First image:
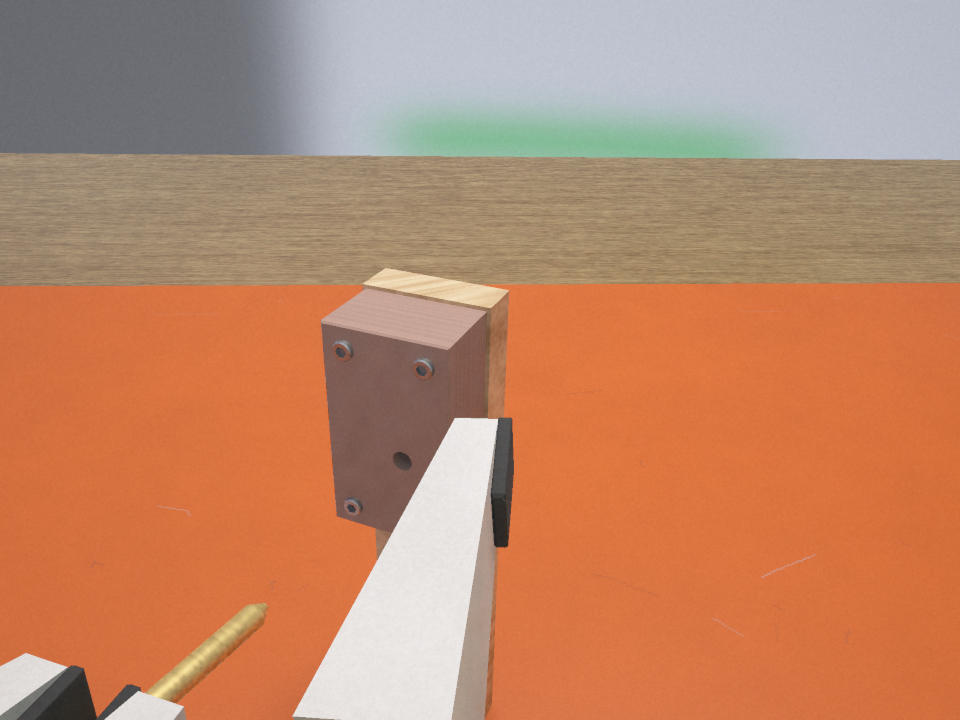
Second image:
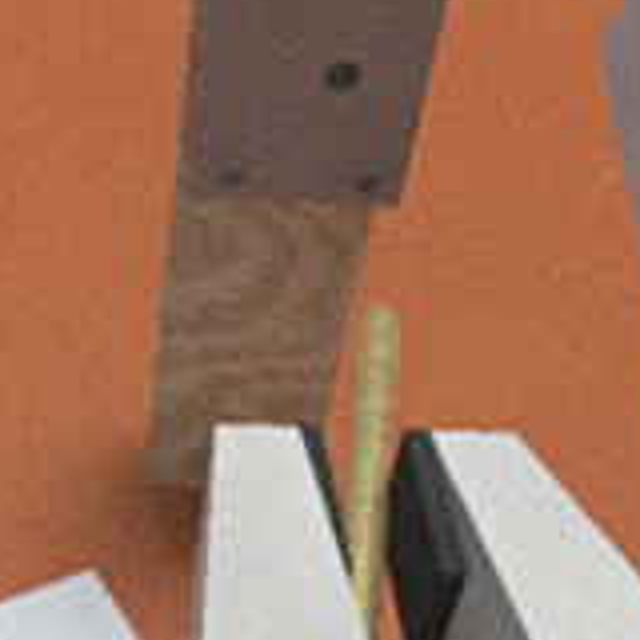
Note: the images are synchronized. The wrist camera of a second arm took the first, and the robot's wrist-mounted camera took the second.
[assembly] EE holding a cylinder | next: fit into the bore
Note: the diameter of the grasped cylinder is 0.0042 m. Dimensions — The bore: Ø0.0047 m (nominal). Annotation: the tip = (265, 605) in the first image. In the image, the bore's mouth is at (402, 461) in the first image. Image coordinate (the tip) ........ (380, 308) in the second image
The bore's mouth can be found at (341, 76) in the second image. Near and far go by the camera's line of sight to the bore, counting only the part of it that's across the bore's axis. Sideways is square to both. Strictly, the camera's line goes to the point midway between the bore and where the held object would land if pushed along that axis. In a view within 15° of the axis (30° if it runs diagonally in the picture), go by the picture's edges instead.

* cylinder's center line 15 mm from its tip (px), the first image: (193, 669)
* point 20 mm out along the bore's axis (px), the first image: (354, 515)
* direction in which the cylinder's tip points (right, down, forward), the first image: [0.51, -0.40, 0.76]
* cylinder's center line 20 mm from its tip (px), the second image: (369, 444)
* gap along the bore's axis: 48 mm
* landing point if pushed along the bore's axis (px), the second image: (345, 61)
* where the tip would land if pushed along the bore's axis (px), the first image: (402, 452)
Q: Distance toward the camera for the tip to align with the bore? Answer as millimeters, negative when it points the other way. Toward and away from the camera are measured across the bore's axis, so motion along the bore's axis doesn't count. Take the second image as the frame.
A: -2
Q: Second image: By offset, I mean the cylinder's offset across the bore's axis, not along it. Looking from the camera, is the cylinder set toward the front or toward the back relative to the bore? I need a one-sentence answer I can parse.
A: It is set toward the front.
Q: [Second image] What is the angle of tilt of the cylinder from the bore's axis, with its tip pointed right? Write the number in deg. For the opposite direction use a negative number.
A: 8
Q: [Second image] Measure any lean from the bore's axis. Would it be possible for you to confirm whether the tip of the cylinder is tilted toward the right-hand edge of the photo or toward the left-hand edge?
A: It is tilted toward the right-hand edge.
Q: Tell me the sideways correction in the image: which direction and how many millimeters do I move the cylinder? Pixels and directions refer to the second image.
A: Left, 1 mm
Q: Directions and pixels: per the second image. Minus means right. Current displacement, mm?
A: -1 mm
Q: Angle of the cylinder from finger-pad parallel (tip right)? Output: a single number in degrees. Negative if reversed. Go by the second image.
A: 13
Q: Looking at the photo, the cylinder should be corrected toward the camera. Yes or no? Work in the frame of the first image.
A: No
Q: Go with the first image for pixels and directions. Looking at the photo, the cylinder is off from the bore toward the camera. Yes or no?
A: Yes
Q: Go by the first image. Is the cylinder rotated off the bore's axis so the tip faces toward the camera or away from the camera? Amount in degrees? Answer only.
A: toward, 5°
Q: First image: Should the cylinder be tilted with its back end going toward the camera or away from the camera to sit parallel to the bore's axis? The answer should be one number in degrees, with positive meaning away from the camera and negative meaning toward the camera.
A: -5
